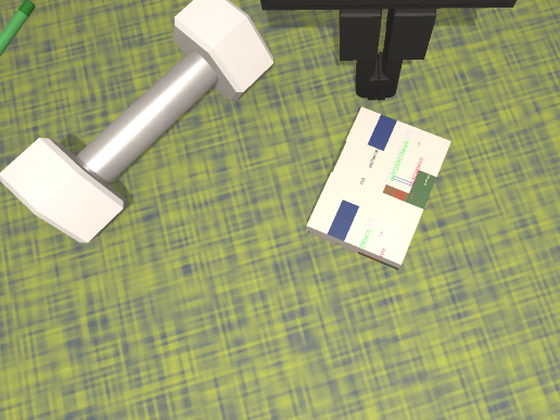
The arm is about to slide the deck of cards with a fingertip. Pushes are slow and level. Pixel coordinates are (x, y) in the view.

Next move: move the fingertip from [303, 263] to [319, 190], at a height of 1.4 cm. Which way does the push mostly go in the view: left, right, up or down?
up

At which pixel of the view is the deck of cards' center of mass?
[379, 187]

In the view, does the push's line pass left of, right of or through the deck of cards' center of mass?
Left of it

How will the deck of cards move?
It slides, and turns clockwise by about 25° (seen from above).
